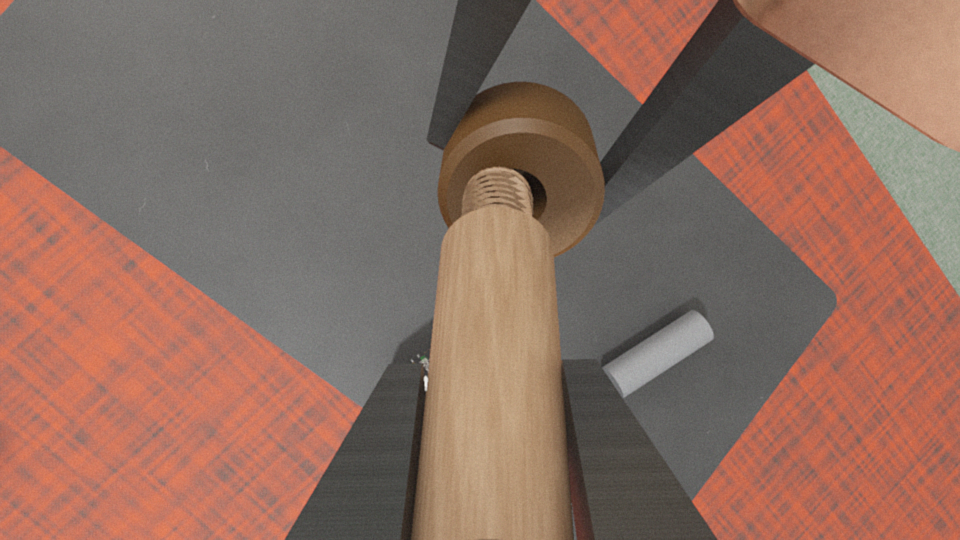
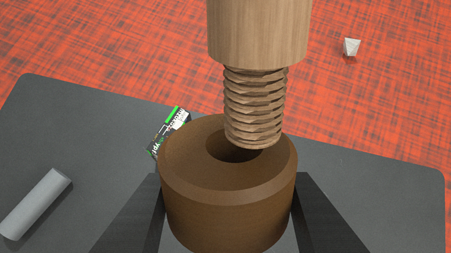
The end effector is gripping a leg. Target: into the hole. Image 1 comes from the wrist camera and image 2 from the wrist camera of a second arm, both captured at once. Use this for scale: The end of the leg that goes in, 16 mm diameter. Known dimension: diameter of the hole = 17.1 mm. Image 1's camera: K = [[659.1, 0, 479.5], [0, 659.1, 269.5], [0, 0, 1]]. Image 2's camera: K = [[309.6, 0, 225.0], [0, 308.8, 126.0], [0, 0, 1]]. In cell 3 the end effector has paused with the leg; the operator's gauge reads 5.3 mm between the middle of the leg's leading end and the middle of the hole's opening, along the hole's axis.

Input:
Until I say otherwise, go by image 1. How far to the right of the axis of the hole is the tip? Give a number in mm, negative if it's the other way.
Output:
-3.2
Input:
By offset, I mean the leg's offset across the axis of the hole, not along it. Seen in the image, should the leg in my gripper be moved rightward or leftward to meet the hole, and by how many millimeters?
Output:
Rightward, 3.2 mm
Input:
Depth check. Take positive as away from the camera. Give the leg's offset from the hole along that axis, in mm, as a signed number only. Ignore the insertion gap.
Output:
-4.2
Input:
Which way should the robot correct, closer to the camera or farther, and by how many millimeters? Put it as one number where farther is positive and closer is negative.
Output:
+4.2 mm
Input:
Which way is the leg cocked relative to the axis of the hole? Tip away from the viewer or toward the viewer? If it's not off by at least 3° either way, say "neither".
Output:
neither
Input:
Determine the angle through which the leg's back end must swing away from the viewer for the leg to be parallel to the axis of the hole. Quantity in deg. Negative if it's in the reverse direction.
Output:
0.0
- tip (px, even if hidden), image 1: (497, 196)
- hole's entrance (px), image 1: (511, 200)
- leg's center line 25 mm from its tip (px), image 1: (496, 258)
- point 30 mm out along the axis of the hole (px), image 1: (512, 274)
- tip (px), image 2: (252, 132)
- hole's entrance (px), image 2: (234, 143)
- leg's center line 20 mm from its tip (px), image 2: (255, 64)
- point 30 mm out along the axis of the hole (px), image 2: (235, 43)
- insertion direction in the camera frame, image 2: [0.01, 0.83, 0.56]
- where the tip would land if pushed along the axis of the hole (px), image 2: (251, 148)
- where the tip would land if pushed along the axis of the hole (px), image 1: (497, 184)
